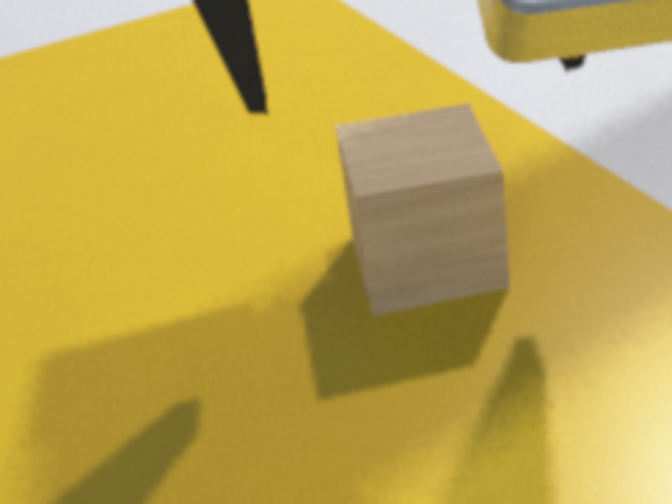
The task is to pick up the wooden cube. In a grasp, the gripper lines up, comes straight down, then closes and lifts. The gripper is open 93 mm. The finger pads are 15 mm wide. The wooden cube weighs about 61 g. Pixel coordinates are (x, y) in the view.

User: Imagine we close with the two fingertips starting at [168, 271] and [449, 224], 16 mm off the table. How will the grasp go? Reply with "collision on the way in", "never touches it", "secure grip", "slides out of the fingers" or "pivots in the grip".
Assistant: collision on the way in
